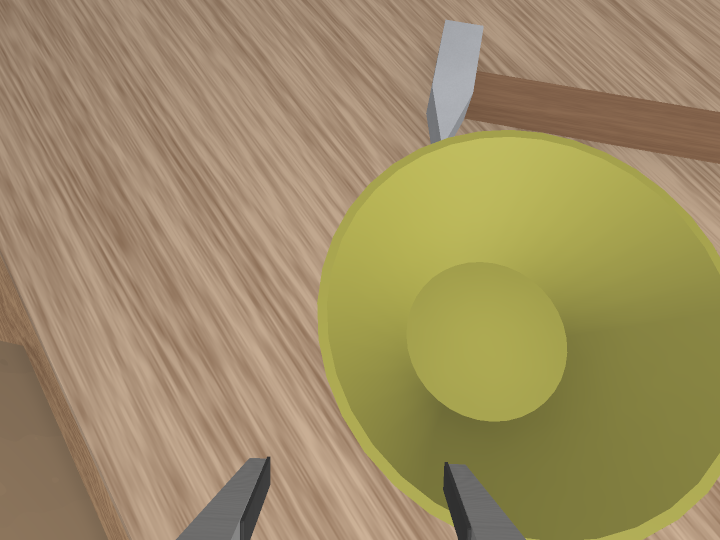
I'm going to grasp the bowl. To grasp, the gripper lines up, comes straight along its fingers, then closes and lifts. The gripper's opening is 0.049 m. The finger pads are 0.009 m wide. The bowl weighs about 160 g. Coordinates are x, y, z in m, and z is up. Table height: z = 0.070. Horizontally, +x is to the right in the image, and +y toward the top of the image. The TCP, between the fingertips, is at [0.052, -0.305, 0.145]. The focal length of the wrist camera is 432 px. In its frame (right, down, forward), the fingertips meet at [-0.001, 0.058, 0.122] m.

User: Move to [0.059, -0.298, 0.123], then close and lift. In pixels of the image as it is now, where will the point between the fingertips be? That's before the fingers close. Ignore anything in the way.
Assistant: [378, 441]

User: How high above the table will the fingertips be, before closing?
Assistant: 0.053 m

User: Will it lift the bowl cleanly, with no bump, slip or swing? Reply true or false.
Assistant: false

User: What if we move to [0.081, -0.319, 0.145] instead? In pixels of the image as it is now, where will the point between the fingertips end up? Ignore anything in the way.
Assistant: [462, 528]

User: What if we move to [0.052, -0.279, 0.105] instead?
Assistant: [357, 389]
